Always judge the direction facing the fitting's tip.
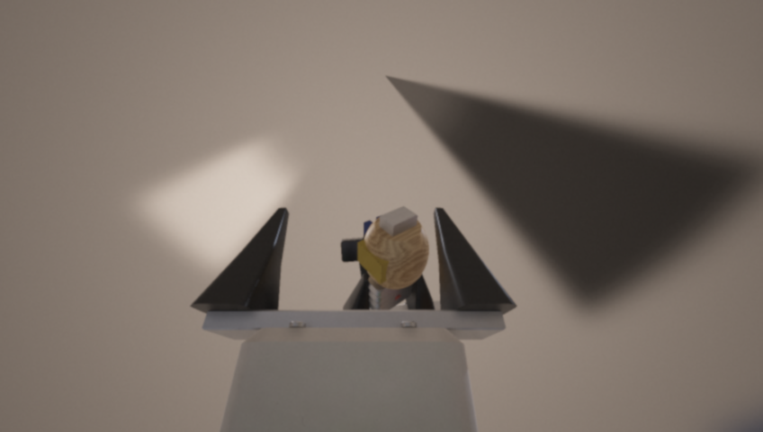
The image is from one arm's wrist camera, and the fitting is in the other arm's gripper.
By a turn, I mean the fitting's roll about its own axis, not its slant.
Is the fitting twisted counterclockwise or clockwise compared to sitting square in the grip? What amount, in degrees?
29 degrees counterclockwise
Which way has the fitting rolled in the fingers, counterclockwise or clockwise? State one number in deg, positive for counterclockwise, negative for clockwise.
+29
